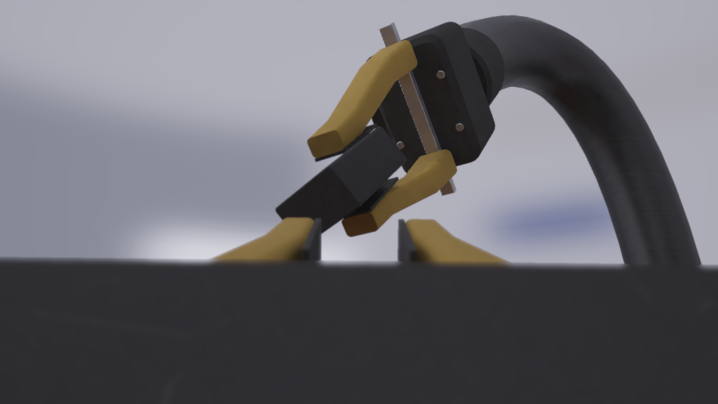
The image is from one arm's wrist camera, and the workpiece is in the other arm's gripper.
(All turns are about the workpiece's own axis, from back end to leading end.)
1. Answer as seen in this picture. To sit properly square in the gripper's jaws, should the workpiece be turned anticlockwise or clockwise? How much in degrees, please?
Clockwise, 19 degrees
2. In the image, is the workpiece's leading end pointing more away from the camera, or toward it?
Toward
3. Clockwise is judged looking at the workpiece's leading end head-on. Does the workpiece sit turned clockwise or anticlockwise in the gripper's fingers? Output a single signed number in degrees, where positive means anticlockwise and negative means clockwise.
19
